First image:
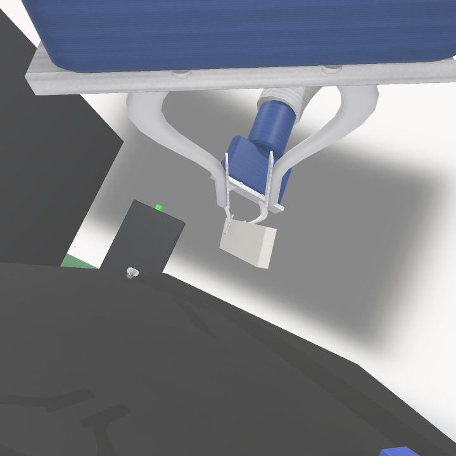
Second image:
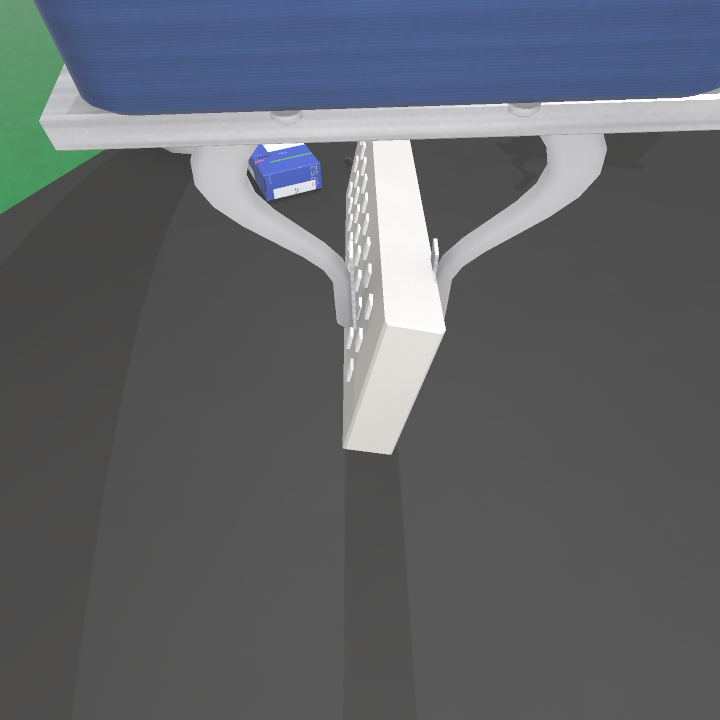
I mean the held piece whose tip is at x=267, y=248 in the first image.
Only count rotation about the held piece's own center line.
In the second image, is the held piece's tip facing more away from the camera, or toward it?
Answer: away
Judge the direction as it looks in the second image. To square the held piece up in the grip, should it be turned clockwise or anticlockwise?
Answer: anticlockwise
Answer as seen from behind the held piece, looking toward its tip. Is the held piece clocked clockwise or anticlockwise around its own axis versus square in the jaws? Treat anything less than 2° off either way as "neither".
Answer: clockwise
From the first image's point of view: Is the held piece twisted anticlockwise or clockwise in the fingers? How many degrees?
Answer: 14° anticlockwise
